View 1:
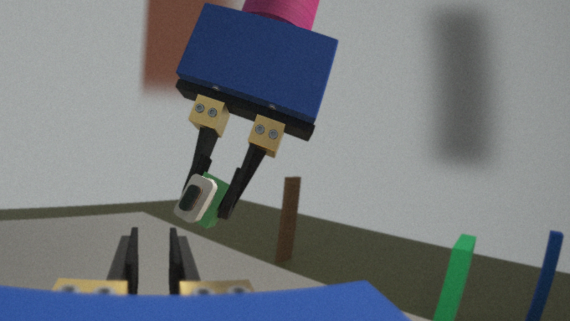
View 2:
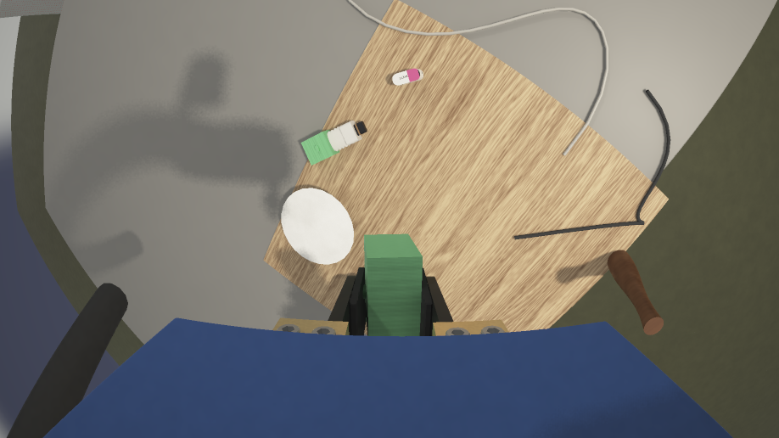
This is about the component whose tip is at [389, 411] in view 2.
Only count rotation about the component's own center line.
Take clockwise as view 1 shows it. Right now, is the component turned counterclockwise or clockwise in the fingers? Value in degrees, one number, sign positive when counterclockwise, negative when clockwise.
-6
